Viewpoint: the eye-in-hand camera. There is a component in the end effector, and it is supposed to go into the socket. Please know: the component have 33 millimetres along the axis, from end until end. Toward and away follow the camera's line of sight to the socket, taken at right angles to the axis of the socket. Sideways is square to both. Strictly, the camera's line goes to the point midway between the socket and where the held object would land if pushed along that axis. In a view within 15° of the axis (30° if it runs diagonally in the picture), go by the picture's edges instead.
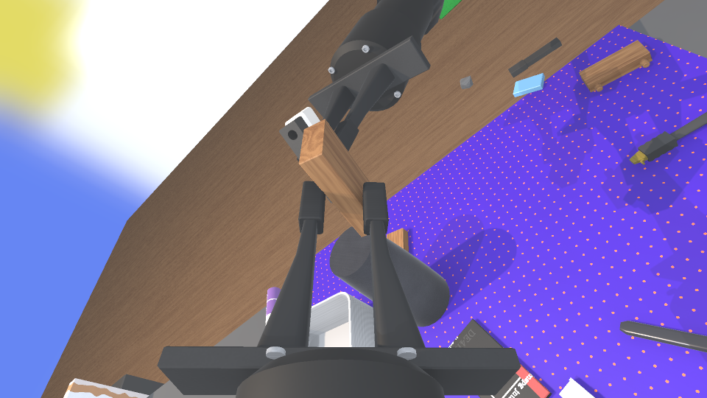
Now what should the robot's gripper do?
Swing the component's rear end 22° left, pivoting on its leading end. Twist it 8° counterclockwise, as seen from its rear end. Move the component 9.4 mm left and 26.0 mm away from the camera. Then push it straight in.
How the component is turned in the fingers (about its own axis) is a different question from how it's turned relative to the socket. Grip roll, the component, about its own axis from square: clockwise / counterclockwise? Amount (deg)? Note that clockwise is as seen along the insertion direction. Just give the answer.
counterclockwise, 31°
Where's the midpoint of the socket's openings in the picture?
(313, 164)
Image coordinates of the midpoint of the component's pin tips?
(344, 154)
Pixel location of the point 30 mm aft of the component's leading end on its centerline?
(344, 195)
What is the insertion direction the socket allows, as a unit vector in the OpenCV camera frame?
[0.28, -0.49, 0.83]
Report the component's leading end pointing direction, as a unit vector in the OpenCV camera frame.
[-0.01, -0.71, 0.71]
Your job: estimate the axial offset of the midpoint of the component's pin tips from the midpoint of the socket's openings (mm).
13.5 mm
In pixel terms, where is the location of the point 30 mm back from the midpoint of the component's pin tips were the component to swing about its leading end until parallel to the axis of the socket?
(324, 180)
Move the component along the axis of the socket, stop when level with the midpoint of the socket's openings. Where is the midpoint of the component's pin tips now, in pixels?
(352, 144)
